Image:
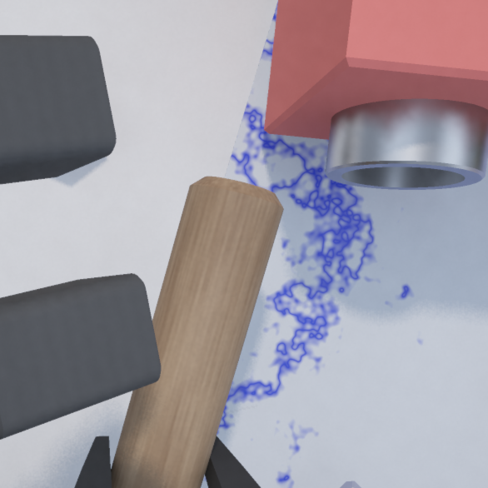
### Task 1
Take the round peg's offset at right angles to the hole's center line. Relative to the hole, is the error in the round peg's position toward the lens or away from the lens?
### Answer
Toward the lens
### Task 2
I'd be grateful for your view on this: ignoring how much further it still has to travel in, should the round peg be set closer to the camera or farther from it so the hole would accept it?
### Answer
farther
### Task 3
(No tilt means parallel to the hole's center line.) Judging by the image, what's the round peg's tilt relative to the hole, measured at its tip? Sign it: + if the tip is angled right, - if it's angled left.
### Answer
10.1°
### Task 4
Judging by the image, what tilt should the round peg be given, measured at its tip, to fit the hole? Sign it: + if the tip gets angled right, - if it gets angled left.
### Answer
-10.1°
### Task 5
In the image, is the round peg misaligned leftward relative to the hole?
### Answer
Yes
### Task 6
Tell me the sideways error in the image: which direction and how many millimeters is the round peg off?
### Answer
Left, 25.6 mm
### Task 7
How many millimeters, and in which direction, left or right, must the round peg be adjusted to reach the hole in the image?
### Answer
25.6 mm, right
